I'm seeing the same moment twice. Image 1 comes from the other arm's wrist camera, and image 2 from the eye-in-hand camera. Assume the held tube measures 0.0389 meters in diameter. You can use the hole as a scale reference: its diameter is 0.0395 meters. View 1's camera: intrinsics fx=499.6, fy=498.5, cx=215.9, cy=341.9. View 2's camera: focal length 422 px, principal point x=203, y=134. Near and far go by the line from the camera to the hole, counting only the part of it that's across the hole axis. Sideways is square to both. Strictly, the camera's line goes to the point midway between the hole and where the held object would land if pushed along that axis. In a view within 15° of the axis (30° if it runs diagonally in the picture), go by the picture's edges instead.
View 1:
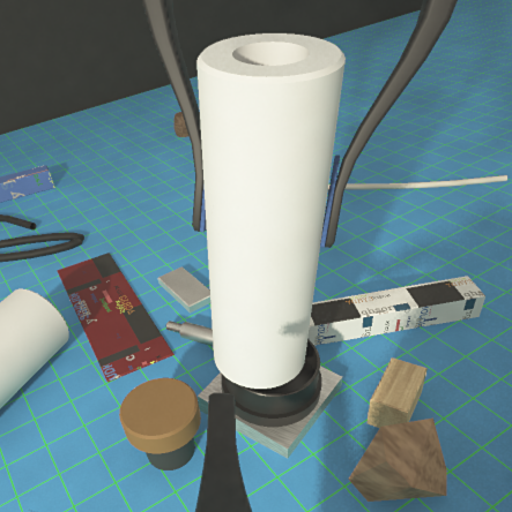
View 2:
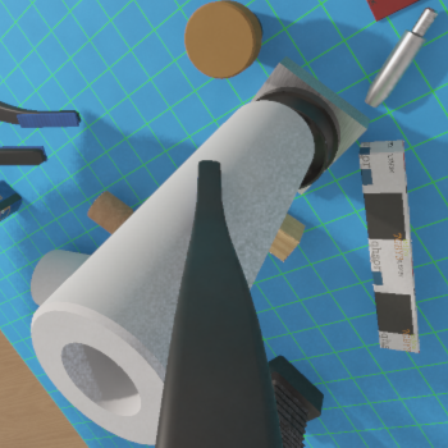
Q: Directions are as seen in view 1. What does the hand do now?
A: Move the held tube 5.6 mm right and 3.4 mm farther from the camera. Then guide it straight in.
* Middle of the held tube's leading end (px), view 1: x=259, y=353
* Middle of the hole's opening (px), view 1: x=272, y=358
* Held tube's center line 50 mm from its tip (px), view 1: x=262, y=257
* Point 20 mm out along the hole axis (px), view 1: x=273, y=325
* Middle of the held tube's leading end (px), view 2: x=268, y=143
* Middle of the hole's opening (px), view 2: x=279, y=149
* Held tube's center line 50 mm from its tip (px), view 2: x=223, y=206
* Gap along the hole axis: 6.5 mm
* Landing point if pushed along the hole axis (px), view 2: x=272, y=137
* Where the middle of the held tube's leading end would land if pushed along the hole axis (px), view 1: x=259, y=363
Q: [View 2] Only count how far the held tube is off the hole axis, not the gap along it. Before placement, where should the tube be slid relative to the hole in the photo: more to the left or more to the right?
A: It should be slid more to the right.
